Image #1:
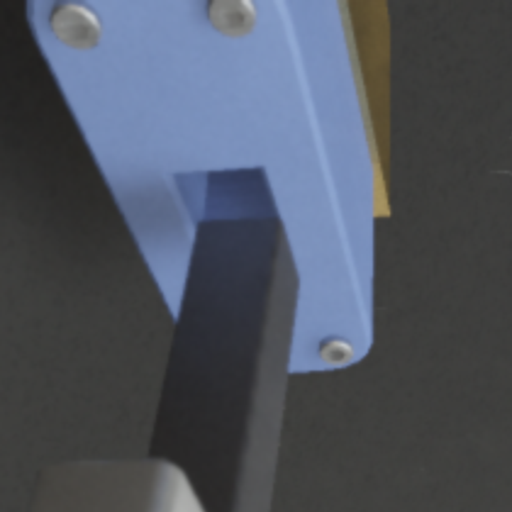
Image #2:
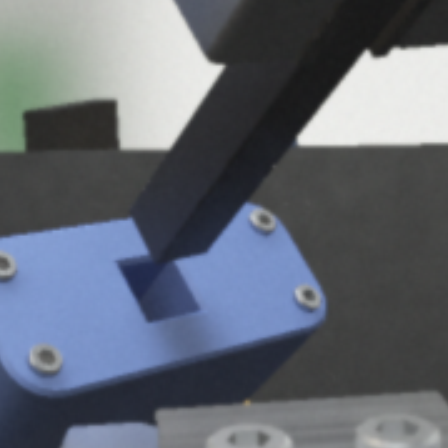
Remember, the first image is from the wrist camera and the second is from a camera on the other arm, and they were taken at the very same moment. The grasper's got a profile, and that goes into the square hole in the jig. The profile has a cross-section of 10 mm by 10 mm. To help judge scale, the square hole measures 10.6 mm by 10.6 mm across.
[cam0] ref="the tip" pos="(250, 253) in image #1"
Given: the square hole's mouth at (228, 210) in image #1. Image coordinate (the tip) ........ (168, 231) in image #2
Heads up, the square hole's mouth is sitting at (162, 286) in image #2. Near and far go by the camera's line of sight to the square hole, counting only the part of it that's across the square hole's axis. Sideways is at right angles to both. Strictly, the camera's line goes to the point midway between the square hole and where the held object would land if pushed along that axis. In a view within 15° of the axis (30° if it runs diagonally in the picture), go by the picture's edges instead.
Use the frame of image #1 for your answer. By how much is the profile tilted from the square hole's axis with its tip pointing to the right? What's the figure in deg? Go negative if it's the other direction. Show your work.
Tip at (250, 253)
30 mm back along its center line: (216, 451)
If it were straight, that would be at (232, 461)
The difference has a component of 17.4 px to the left
At about 9.96 px/mm, that's 17.4 / 9.96 = 1.7 mm
Its rear end leans asin(1.7 / 30) = 3° that way, so its tip points to the right
Answer: 3

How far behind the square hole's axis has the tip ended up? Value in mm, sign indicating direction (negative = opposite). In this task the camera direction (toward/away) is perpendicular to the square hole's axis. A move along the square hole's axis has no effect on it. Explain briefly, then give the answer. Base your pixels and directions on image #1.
Image #1: tip at (250, 253), square hole at (228, 210)
Image #2: tip at (168, 231), square hole at (162, 286)
Let g be the gap along the axis, d the offset away from image #1's camera, and s the offset to the right in image #1
s ≈ 3.0 mm
In image #1 it looks 4.3 mm out along the axis: 0.68 g + 0.73 d - 0.01 s = 4.3
In image #2 it looks -4.4 mm across the axis (right is positive): 0.79 d - 0.61 s = -4.4
Solving: g = 9.9 mm, d = -3.3 mm
Answer: -3.3

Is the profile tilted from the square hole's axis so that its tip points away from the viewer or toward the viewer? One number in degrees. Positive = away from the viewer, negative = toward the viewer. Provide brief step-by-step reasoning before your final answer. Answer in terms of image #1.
If it were straight, the profile would be seen about 45° from end-on
It's seen about 42° from end-on
Its rear end leans 45 - 42 = 3° toward the viewer, so its tip points away from the viewer
Answer: 3
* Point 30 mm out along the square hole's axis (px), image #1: (209, 402)
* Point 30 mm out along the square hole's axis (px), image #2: (253, 168)
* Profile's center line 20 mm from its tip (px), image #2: (224, 153)
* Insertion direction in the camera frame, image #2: [-0.49, 0.56, 0.67]
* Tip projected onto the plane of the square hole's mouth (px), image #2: (141, 267)
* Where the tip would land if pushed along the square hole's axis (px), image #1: (255, 194)

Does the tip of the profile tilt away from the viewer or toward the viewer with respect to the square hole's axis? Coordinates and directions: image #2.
Away

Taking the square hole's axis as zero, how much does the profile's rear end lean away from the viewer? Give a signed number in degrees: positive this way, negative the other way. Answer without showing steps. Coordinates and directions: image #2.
-4
